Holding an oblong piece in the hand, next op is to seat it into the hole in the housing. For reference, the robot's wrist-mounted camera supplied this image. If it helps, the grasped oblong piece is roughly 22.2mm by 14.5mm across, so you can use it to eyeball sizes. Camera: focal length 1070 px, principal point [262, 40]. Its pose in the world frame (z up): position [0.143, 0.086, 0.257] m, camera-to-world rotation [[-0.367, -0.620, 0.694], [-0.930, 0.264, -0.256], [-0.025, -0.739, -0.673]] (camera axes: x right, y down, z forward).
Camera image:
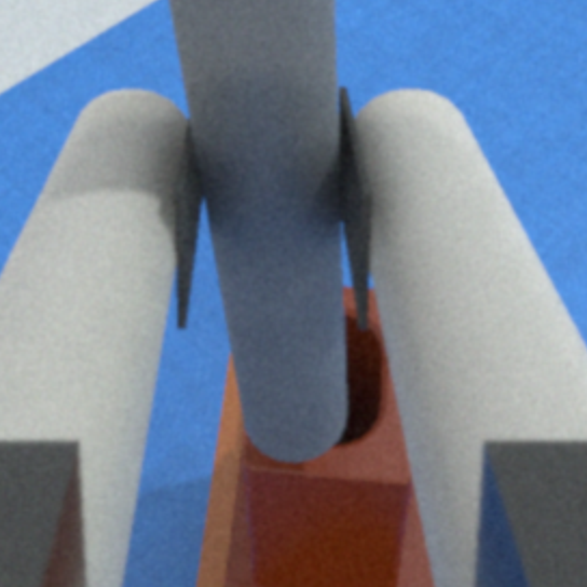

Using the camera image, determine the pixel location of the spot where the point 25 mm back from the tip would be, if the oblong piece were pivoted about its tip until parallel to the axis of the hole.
[292, 281]
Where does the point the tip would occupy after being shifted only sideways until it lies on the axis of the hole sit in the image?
[334, 340]
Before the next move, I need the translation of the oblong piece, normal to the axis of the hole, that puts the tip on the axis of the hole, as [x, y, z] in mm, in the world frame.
[4.4, -8.4, 0.0]
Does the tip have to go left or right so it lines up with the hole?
right
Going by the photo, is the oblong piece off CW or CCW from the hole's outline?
It's off 6° CCW.
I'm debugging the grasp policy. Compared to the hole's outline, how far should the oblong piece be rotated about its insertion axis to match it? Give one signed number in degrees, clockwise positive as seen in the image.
6°
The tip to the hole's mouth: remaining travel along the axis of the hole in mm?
9.2 mm
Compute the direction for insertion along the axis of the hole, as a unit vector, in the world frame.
[0.00, 0.00, -1.00]
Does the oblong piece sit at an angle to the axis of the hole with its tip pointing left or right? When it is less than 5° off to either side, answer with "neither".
neither
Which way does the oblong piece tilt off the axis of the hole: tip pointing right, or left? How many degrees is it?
2° right
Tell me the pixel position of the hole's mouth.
[333, 373]
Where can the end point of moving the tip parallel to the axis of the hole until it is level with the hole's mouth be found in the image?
[294, 417]
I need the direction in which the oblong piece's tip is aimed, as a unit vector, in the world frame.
[0.03, -0.06, -1.00]
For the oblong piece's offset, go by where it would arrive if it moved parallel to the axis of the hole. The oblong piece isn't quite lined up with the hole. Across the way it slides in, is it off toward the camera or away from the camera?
toward
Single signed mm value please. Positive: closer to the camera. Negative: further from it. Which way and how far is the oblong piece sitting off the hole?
7.4
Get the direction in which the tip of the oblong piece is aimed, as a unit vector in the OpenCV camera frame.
[0.07, 0.70, 0.71]
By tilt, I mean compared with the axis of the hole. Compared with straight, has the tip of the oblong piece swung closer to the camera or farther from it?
farther
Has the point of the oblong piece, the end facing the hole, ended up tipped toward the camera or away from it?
Away from it
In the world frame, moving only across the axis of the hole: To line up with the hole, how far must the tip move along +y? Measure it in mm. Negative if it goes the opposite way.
-8.4
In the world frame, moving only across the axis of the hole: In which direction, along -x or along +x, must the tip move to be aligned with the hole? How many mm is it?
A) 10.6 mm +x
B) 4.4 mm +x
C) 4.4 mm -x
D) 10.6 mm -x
B
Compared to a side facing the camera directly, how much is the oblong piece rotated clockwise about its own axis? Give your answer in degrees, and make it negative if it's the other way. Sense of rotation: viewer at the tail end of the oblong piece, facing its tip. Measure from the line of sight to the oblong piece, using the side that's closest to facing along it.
4
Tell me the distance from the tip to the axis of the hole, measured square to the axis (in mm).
9.5
